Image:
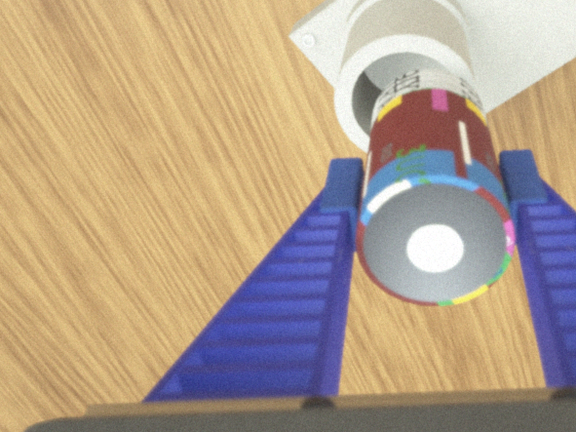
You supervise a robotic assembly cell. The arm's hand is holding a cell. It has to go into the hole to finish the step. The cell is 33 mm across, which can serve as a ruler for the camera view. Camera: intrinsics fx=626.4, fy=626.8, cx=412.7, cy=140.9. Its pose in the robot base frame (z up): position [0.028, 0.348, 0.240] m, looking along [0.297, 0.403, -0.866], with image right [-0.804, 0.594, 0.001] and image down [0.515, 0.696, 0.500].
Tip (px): [428, 121]
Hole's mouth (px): [405, 103]
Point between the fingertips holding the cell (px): [431, 174]
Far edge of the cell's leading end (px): [428, 170]
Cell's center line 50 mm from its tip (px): [433, 216]
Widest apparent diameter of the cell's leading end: 112 px
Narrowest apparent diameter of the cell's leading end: 102 px
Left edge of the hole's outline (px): [351, 103]
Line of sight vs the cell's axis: 24.8°
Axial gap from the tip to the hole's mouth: 10 mm
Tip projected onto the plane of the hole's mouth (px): [428, 106]
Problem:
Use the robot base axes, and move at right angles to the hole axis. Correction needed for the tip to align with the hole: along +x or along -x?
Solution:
+x
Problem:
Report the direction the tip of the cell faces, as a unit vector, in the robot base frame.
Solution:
[0.04, 0.05, -1.00]
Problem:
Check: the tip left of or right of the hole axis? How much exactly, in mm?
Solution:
Right, 7 mm
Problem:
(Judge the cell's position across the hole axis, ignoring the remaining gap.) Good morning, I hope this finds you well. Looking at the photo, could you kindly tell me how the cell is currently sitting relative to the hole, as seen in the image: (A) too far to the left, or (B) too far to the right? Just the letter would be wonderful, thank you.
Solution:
B
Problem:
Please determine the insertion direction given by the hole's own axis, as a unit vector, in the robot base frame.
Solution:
[0.00, 0.00, -1.00]
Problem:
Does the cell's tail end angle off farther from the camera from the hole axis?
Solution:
No
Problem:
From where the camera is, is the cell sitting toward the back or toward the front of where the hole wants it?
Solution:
back
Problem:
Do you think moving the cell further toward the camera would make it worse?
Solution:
No
